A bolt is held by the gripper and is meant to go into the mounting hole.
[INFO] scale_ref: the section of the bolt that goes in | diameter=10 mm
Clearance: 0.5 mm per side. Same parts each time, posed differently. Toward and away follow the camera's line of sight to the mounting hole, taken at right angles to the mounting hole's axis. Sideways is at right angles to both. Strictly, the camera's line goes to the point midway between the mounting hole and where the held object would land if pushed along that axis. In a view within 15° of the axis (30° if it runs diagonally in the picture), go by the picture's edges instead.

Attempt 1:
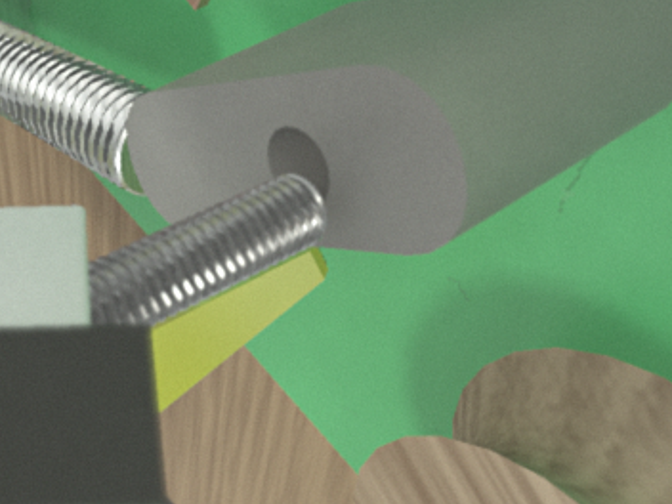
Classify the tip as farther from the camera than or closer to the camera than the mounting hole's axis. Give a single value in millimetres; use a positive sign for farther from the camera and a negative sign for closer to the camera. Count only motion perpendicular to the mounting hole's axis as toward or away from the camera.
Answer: -0.2
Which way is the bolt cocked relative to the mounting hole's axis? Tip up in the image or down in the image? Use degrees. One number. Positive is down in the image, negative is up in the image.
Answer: 3
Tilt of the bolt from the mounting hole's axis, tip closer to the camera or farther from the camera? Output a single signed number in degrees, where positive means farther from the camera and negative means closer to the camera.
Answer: 3
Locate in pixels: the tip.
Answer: (300,208)
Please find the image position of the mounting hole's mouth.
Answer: (297,167)

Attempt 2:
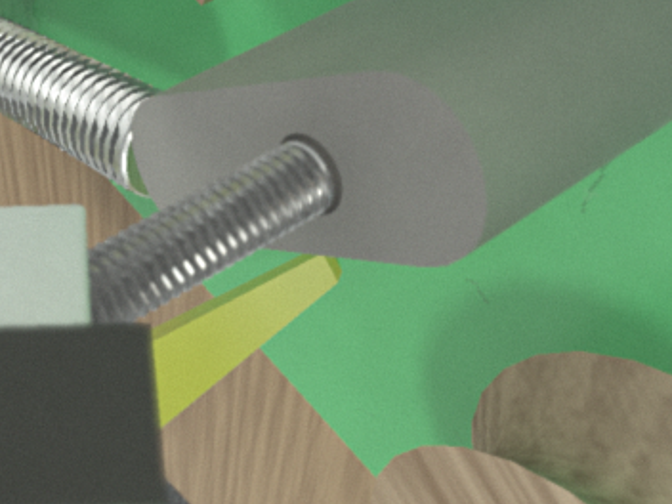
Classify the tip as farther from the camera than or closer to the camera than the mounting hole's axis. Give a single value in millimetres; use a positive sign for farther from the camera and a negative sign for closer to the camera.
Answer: 0.0
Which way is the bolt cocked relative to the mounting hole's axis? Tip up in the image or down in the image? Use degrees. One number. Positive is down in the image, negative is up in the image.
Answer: 0
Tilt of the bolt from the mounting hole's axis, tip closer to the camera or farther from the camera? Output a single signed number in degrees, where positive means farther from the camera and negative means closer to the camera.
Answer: 0
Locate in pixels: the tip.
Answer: (305,176)
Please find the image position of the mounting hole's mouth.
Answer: (308,174)

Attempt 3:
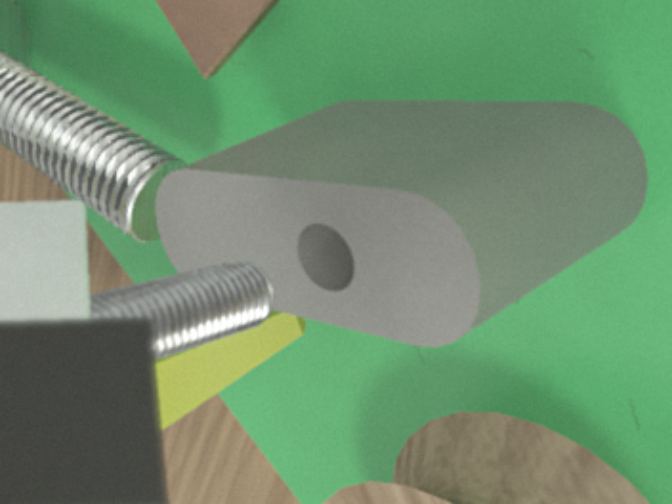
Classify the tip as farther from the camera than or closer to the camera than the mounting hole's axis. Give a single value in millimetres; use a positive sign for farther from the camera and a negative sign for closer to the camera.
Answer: -1.4
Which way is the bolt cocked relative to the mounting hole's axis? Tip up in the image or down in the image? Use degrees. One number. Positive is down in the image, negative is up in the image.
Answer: 7
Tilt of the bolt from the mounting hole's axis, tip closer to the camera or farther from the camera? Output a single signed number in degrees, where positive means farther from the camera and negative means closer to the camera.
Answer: 18
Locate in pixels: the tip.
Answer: (245,293)
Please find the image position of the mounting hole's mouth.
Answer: (325,257)

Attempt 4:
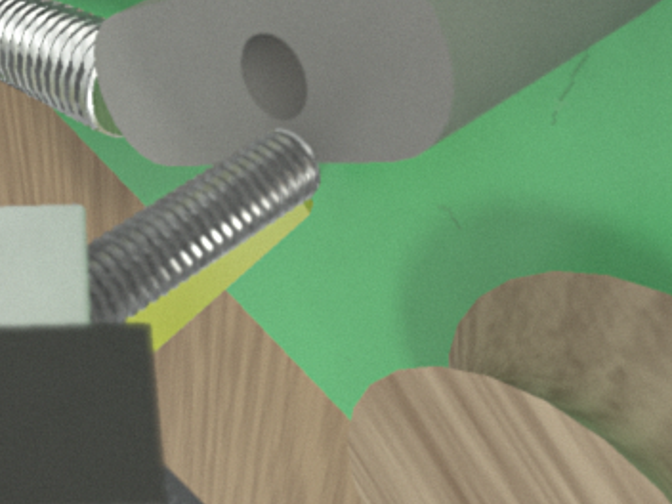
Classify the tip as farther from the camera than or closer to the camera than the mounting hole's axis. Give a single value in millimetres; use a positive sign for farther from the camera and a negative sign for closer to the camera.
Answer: 4.1
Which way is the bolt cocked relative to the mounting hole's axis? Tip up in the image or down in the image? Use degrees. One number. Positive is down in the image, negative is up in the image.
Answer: -2
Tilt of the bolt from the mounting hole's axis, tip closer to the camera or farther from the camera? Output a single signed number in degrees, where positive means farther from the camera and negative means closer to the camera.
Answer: 1
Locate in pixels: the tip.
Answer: (292,162)
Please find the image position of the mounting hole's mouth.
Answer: (273,77)

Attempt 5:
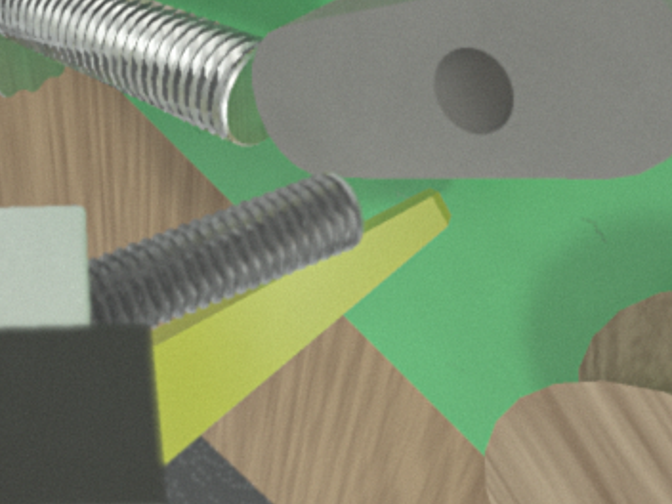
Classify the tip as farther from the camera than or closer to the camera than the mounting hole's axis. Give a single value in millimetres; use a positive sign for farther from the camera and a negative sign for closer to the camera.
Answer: 6.6
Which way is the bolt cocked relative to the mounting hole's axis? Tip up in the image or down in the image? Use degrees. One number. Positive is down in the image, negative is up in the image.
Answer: 9
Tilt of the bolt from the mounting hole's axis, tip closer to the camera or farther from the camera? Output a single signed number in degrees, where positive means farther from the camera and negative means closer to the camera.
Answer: -7
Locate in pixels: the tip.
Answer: (340,209)
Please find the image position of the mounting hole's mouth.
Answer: (472,91)

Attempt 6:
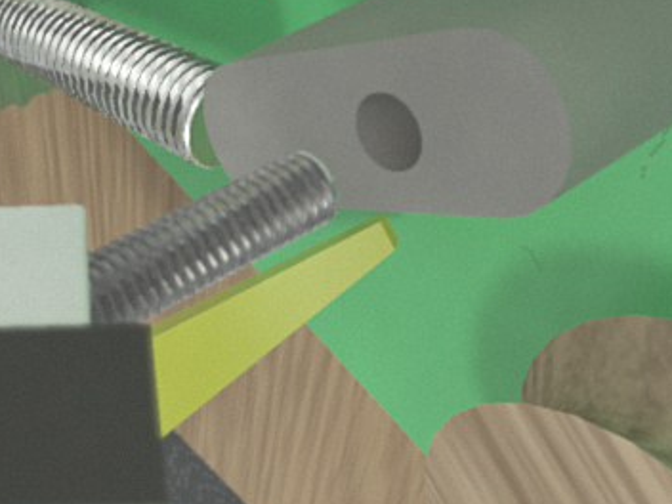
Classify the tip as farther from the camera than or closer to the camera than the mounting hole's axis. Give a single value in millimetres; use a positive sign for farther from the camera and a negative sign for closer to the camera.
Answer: -1.0
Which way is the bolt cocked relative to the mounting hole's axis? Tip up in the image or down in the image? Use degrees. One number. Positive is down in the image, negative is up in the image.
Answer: 1
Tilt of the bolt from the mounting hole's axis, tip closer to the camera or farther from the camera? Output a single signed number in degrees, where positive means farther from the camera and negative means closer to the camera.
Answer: 0
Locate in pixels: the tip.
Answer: (312,186)
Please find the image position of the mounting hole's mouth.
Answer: (387,132)

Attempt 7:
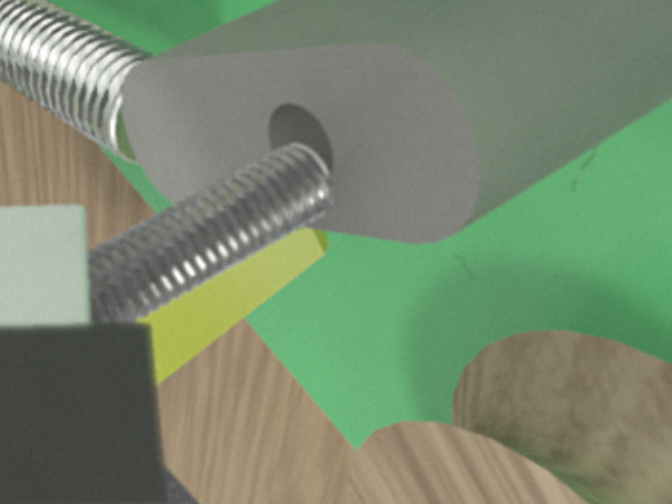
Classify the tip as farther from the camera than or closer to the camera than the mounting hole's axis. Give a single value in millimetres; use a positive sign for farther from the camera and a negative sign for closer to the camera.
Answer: 1.4
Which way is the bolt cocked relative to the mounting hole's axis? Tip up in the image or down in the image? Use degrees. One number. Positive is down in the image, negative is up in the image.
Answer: 0
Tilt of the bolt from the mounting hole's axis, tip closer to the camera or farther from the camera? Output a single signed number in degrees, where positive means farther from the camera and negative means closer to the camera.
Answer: 0
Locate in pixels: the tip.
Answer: (307,178)
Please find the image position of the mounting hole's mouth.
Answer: (299,146)

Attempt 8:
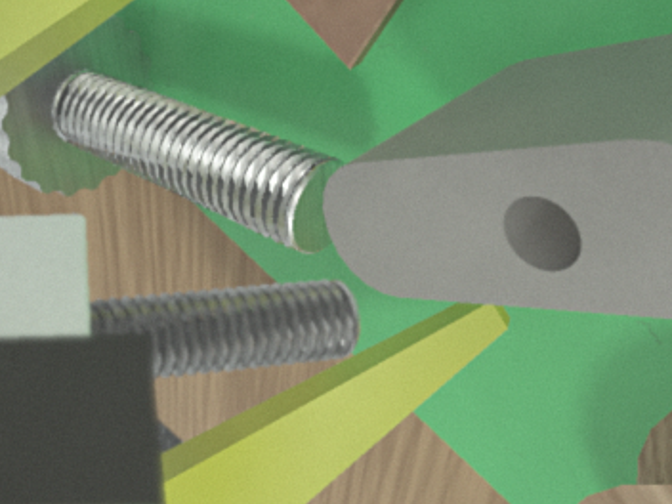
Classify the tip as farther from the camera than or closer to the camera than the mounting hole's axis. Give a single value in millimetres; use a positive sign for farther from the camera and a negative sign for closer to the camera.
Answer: 2.8
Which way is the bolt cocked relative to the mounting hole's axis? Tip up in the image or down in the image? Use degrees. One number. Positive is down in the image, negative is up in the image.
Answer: 25
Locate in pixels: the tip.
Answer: (339,318)
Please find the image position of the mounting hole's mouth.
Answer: (541,234)
